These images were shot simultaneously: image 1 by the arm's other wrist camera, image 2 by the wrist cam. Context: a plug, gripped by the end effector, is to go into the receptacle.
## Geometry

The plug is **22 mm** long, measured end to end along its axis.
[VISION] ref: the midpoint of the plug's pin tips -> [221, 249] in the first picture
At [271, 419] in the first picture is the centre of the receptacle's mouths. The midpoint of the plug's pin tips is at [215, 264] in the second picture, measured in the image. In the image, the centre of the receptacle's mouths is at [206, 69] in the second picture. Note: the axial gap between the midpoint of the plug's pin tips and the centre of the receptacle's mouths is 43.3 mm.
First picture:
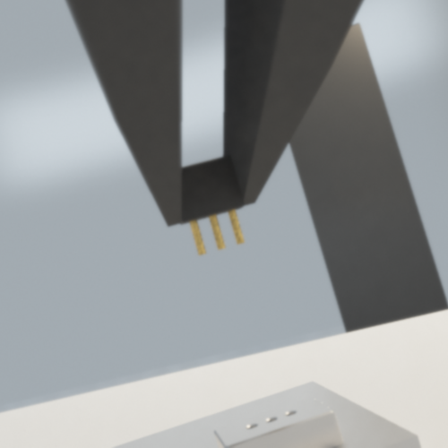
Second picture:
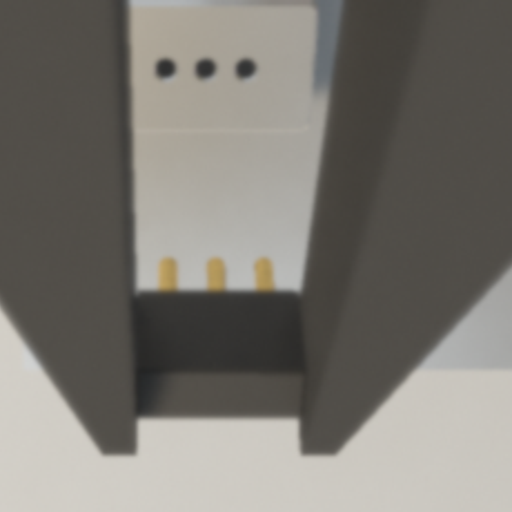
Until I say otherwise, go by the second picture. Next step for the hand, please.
It's lined up and straight, so push it straight in.
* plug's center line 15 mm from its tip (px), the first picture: [205, 191]
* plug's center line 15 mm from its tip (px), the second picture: [218, 350]
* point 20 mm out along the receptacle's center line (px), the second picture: [209, 151]
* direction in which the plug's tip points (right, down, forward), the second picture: [0.00, -0.72, 0.69]
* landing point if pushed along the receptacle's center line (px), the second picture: [207, 69]
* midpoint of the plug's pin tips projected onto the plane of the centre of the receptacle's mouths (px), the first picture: [270, 419]
